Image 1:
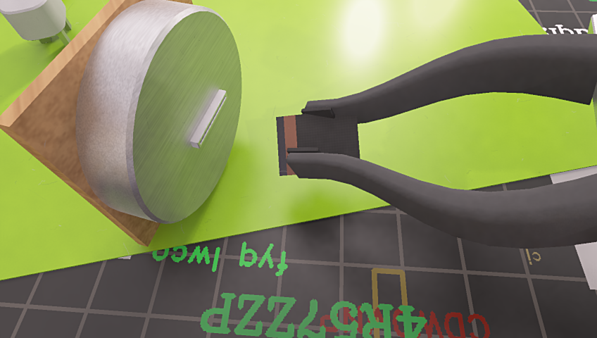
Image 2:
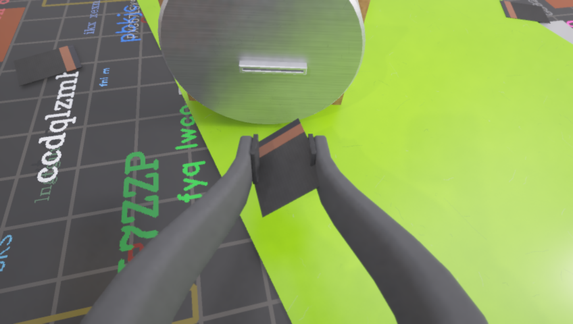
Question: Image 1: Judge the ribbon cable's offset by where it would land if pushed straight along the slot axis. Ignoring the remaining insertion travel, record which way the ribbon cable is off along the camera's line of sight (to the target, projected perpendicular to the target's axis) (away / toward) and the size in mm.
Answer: Away, 9.2 mm
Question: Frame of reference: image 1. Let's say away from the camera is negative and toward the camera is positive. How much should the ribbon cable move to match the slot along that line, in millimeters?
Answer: +9.2 mm
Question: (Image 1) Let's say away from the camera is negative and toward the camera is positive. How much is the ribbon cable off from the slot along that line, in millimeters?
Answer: -9.2 mm
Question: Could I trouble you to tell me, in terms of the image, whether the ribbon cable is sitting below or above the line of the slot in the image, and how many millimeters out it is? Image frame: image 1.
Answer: Below, 6.2 mm
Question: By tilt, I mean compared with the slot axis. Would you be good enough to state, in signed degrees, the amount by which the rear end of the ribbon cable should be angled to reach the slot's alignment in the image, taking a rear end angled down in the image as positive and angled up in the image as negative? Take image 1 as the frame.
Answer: +18°
